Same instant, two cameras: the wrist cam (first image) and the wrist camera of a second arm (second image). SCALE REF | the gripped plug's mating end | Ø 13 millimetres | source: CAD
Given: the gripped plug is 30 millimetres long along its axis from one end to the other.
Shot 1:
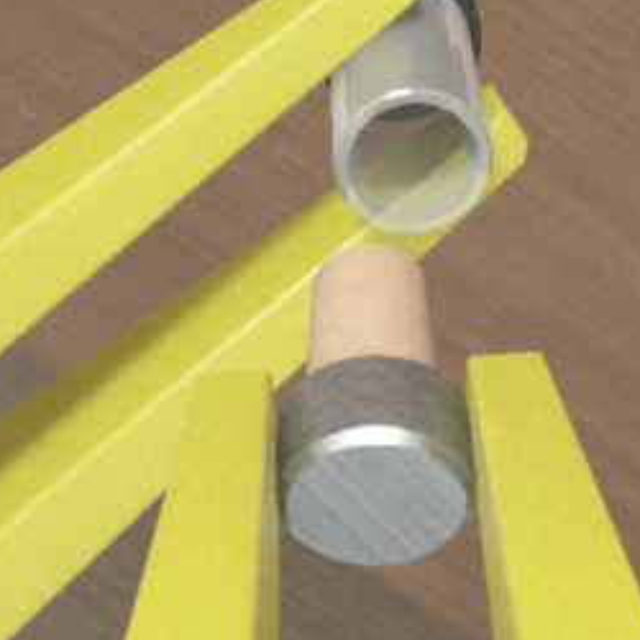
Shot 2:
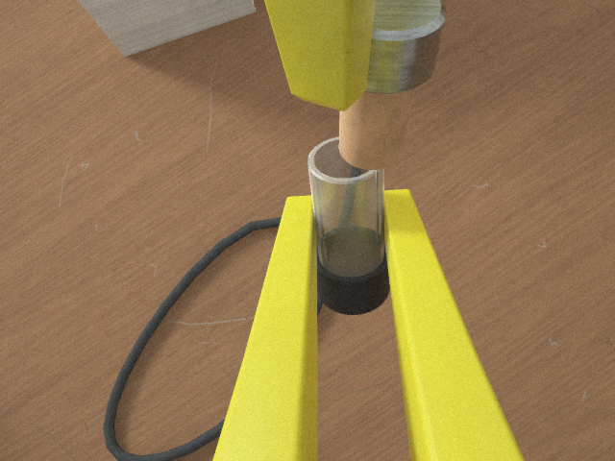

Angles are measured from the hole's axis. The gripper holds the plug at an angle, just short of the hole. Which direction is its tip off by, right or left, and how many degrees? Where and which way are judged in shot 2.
Left, 6 degrees
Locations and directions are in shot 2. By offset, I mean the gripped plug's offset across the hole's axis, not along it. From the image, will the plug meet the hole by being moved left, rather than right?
Yes
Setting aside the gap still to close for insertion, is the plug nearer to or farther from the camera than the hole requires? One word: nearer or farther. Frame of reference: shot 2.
nearer
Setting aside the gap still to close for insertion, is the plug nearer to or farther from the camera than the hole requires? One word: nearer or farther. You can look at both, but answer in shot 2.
nearer
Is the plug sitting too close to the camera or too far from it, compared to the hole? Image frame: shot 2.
Too close
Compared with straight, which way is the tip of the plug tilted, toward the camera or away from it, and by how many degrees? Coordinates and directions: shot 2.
Away from the camera, 5°
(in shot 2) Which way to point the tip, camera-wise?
Toward the camera.
